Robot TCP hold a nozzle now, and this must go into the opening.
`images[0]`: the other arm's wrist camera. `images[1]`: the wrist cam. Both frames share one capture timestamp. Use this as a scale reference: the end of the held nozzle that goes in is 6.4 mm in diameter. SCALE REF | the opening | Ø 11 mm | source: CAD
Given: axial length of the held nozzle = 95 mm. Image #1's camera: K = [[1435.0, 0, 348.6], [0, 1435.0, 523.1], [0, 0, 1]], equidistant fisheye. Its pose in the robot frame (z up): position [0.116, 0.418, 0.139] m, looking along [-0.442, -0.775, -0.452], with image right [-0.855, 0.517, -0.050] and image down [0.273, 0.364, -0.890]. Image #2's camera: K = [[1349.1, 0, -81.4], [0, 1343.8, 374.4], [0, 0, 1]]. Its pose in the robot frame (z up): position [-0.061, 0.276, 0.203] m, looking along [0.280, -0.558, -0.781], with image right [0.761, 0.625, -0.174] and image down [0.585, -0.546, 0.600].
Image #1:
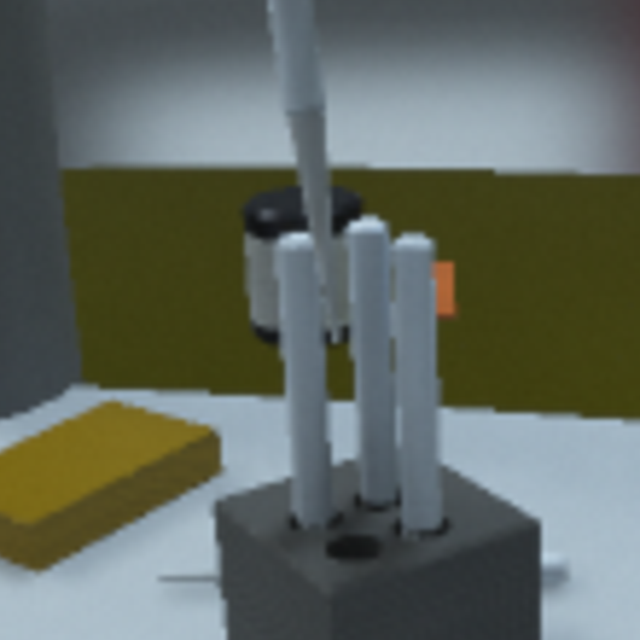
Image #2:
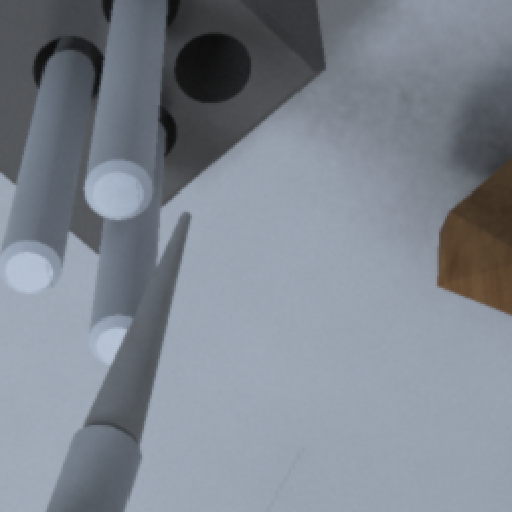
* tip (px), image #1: [336, 342]
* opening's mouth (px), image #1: [355, 548]
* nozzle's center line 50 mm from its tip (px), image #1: [297, 57]
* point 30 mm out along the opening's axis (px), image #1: [346, 395]
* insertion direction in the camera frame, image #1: [0.05, 0.89, 0.45]
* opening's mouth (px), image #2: [212, 68]
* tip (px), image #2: [186, 215]
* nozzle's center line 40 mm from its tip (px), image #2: [108, 445]
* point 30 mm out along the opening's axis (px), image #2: [211, 167]
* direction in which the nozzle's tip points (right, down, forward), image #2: [0.34, -0.68, 0.65]
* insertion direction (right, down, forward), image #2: [0.17, -0.60, 0.78]
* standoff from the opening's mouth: 38.7 mm
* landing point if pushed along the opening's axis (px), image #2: [191, 82]
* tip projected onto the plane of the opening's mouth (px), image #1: [348, 539]
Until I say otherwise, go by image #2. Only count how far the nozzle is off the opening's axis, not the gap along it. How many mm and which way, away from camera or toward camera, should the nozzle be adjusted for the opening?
2.0 mm toward the camera.
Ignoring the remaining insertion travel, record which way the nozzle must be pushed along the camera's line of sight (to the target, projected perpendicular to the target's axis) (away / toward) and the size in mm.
Toward, 2.0 mm
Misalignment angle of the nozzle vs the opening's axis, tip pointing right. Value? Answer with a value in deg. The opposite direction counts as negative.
11
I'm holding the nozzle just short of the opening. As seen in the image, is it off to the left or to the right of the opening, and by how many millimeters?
To the left, 3.0 mm
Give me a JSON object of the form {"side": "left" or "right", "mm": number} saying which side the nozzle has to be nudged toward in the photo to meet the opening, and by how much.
{"side": "right", "mm": 3.0}
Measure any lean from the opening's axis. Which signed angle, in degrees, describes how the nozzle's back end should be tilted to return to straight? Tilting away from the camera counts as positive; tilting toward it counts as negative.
-8°
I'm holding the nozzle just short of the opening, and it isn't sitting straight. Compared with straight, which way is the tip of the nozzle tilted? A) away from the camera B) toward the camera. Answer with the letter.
B
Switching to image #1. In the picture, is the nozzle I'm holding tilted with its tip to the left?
No
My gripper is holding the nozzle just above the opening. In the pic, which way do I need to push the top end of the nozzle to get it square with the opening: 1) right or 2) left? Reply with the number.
1
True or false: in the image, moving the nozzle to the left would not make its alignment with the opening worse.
False
